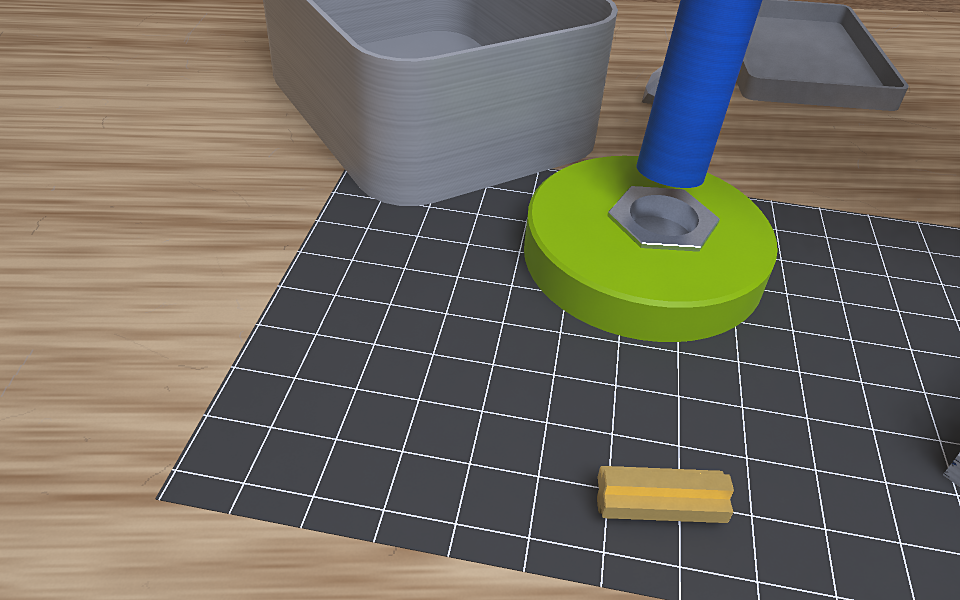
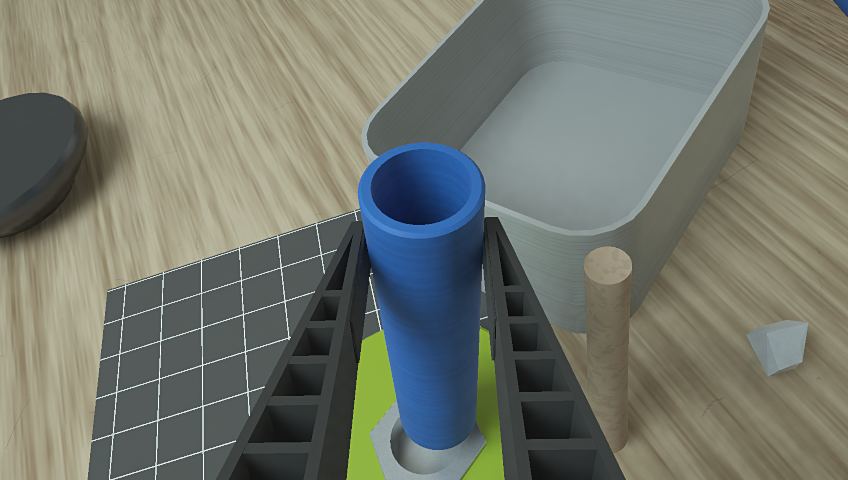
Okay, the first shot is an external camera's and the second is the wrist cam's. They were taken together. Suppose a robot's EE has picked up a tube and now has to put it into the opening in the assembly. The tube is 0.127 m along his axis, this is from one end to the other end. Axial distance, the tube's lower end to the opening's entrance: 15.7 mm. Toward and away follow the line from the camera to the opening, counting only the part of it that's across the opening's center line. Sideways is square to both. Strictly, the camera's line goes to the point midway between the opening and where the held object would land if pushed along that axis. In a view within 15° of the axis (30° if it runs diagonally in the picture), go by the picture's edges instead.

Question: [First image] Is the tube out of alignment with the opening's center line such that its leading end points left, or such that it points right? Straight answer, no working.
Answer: left
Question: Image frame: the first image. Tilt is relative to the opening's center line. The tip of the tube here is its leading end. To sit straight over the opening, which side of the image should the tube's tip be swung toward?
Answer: Right
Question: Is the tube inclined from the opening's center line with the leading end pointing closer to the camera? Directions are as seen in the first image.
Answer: yes
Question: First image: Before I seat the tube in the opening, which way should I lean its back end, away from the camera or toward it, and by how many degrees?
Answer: Toward the camera, by 9 degrees.
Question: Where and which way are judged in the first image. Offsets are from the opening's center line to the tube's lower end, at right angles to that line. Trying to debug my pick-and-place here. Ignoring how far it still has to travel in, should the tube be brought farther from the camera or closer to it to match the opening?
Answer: Closer
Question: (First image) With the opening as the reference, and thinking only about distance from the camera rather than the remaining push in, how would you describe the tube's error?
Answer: Further from the camera than the target
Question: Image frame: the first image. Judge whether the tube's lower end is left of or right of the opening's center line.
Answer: left
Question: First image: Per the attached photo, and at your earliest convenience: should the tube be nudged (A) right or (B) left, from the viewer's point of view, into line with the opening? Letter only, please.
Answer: A
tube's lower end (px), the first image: [670, 172]
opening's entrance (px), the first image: [664, 214]
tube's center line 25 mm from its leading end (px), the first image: [686, 115]
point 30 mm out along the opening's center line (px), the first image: [680, 153]
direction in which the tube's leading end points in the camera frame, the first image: [-0.13, 0.82, 0.55]
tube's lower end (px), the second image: [438, 412]
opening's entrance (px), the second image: [426, 437]
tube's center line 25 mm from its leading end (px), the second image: [435, 383]
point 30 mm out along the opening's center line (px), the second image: [408, 405]
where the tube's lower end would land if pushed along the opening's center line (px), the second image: [445, 429]
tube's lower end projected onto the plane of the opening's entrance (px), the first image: [662, 203]
